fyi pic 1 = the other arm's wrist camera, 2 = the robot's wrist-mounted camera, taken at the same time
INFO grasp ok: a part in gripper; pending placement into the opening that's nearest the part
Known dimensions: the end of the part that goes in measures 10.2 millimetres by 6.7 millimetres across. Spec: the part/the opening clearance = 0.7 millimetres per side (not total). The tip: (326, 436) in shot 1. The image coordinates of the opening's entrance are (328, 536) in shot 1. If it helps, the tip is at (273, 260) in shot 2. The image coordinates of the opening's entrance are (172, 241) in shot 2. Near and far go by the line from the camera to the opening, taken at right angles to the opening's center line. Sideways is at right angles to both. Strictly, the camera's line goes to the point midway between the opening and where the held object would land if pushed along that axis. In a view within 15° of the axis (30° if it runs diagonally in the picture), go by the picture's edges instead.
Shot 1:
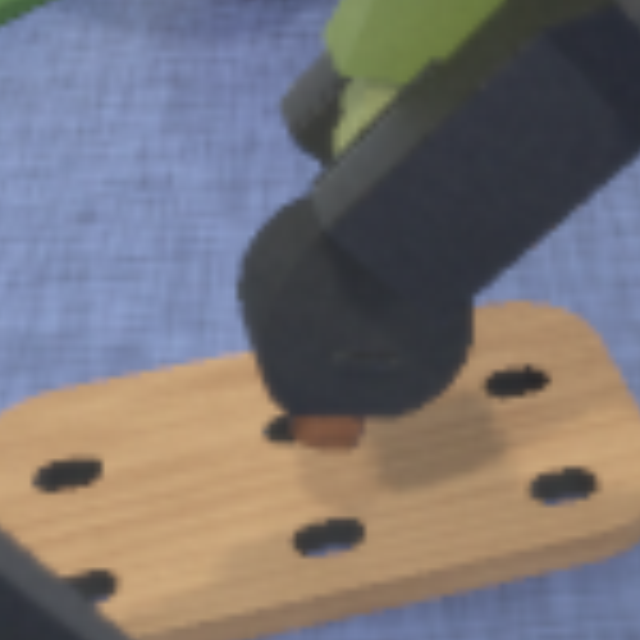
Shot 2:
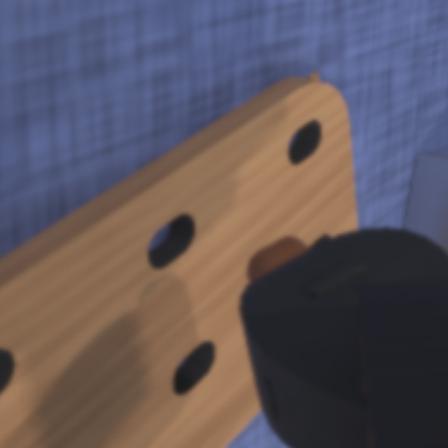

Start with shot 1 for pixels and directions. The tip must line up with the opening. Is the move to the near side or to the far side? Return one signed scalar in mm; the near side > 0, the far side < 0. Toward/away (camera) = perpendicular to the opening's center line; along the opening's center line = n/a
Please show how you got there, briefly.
Shot 1: tip at (326, 436), opening at (328, 536)
Shot 2: tip at (273, 260), opening at (172, 241)
Let g be the gap along the axis, d the offset away from shot 1's camera, and s the offset to the right in shot 1
s ≈ 2.2 mm
In shot 1 it looks 14.0 mm out along the axis: 0.75 g + 0.67 d = 14.0
In shot 2 it looks -3.7 mm across the axis (down is positive): 0.71 d + 0.7 s = -3.7
Solving: g = 25.3 mm, d = -7.4 mm
So: -7.4

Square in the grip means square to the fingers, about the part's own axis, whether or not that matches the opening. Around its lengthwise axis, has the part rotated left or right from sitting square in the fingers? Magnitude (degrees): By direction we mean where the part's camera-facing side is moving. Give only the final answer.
3 degrees right

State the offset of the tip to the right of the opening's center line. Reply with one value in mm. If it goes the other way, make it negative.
2.2

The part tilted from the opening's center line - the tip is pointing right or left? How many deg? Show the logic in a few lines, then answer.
Tip at (326, 436)
50 mm back along its center line: (404, 102)
If it were straight, that would be at (268, 99)
The difference has a component of 135.2 px right
At about 8.5 px/mm, that's 135.2 / 8.5 = 15.9 mm
Its rear end leans asin(15.9 / 50) = 19° that way, so its tip points left
So: 19 degrees left

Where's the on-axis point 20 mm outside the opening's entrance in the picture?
(310, 436)

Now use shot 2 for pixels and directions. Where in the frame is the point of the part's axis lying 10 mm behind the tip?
(311, 294)

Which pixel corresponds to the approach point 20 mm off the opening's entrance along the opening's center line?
(259, 281)

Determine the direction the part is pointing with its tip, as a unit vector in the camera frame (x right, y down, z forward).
[-0.53, -0.24, 0.81]

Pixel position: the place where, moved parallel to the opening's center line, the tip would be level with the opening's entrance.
(158, 209)

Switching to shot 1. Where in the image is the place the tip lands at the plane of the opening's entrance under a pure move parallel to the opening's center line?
(348, 566)
